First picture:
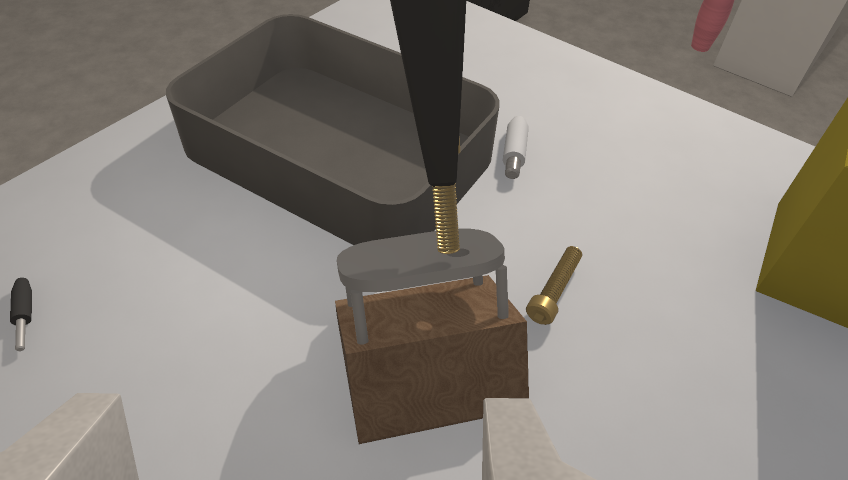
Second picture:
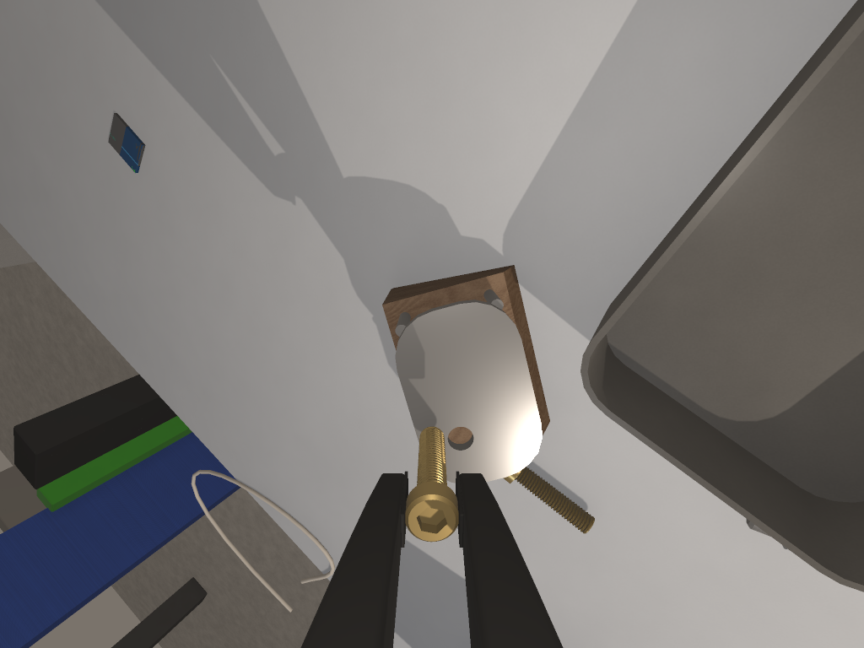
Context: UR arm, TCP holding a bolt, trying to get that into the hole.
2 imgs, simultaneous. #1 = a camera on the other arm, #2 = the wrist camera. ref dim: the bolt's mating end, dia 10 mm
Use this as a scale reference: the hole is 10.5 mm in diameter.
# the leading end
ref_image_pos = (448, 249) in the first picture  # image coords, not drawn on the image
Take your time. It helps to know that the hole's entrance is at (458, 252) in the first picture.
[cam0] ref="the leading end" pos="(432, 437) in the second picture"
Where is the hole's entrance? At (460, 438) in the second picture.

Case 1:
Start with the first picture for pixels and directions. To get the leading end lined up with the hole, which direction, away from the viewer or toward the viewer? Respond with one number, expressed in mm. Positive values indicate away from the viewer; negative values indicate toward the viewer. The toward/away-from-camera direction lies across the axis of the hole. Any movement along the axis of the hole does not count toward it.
12
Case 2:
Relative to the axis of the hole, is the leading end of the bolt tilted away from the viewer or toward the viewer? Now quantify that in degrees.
0°
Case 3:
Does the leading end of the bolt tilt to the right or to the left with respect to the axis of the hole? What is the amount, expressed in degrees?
0°
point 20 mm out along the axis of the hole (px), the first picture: (455, 210)
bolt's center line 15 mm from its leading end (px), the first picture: (446, 217)
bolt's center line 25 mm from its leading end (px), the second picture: (432, 472)
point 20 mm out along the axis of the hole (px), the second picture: (464, 464)
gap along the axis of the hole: 6 mm
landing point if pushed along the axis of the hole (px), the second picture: (432, 430)
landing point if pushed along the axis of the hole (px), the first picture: (449, 263)
